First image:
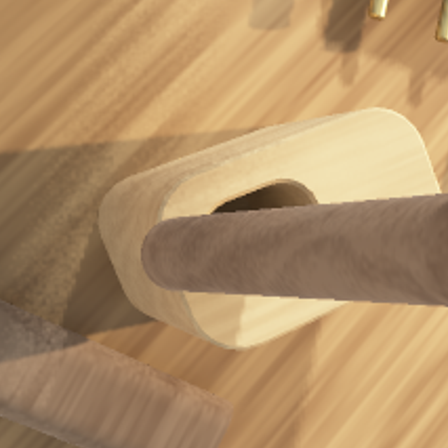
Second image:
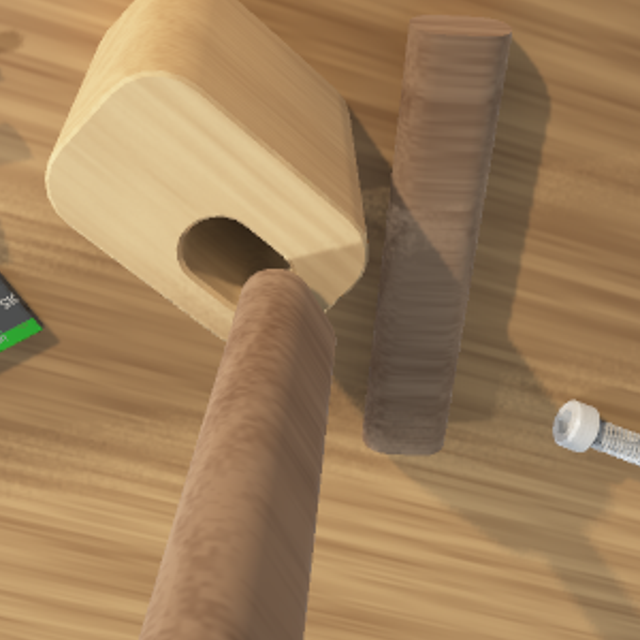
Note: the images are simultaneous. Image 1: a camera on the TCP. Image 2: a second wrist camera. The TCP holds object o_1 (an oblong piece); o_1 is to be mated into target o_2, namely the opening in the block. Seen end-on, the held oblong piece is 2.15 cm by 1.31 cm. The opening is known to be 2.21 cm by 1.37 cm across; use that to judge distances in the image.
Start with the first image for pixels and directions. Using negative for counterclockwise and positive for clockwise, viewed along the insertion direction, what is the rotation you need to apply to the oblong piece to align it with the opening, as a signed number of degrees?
-17°
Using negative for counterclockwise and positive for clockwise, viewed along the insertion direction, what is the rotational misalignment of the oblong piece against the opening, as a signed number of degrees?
+17°
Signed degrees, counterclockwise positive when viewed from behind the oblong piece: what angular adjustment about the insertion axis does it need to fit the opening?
+17
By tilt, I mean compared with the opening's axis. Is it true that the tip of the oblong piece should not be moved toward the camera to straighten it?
Yes
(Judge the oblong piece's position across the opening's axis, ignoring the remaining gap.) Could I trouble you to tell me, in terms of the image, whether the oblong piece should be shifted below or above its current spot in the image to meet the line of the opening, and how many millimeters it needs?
Above, 5.8 mm
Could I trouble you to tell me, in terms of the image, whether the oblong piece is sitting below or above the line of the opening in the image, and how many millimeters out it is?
Below, 5.8 mm
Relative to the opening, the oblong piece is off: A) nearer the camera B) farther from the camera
A
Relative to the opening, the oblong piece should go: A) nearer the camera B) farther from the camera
B
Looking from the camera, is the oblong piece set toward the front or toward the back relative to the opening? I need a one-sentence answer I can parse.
It is set toward the front.
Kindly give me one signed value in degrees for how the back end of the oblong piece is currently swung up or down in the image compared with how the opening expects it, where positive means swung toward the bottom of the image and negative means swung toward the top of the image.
-4°
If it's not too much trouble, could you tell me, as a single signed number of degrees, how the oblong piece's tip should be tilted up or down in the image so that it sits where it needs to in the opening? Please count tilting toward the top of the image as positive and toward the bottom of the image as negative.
+4°
